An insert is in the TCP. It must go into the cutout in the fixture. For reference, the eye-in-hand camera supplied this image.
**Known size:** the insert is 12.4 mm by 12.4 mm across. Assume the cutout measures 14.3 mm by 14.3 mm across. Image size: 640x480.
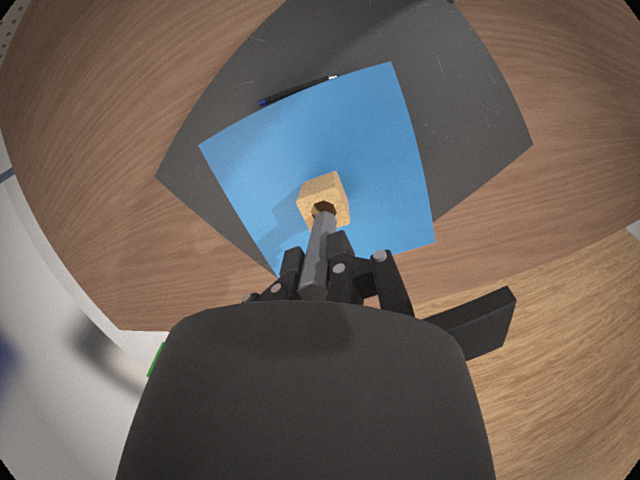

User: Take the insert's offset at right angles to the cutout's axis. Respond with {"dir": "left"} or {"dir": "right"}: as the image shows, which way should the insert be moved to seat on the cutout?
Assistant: {"dir": "left"}
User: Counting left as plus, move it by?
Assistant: 1 mm
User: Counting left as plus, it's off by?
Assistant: -1 mm
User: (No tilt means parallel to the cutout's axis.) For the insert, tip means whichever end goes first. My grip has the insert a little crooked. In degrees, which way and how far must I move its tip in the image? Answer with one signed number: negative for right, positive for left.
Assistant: 2°
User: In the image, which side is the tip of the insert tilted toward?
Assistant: Right
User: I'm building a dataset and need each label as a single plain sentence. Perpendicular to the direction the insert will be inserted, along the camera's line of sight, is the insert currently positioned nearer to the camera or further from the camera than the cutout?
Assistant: It is positioned further from the camera.
